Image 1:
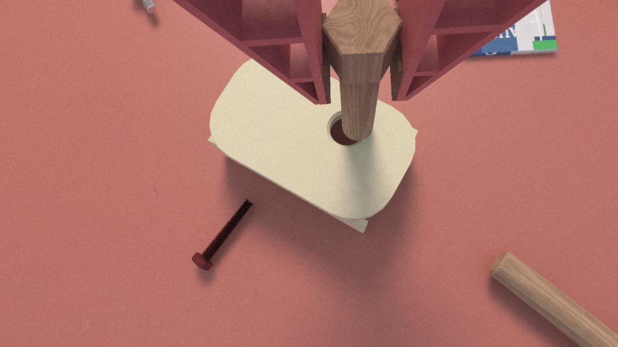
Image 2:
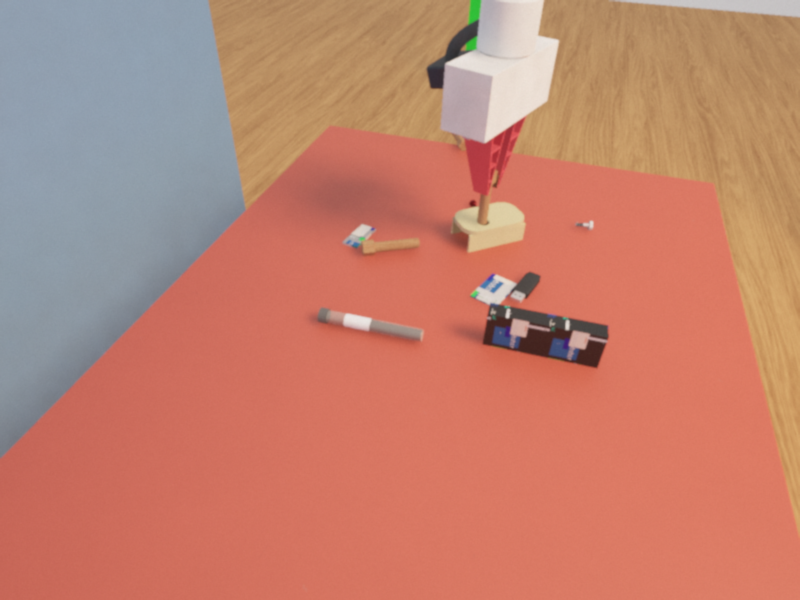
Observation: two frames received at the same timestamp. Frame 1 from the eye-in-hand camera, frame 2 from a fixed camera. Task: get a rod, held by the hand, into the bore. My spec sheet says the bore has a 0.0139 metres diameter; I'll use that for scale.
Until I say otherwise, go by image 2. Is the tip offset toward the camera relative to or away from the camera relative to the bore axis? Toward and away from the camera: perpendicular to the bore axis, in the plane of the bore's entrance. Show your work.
Image 2: tip at [481, 222], bore at [483, 221]
Image 1: tip at [357, 127], bore at [346, 128]
Let g be the gap along the axis, d the offset away from image 2's camera, and s the offset to the right in image 2
s ≈ -1.9 mm
In image 2 it looks -1.2 mm out along the axis: 0.85 g + 0.53 d = -1.2
In image 1 it looks 4.4 mm across the axis (right is positive): -0.9 d - 0.43 s = 4.4
Solving: g = 1.1 mm, d = -4.0 mm
=> toward

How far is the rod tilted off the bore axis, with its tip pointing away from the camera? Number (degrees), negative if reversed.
0
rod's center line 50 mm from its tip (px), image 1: [360, 64]
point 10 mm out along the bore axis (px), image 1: [346, 119]
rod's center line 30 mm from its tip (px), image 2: [484, 200]
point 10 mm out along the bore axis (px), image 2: [484, 214]
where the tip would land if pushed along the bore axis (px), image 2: [481, 223]
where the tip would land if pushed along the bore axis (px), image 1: [357, 127]

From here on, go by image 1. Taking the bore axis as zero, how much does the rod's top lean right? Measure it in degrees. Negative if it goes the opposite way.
0
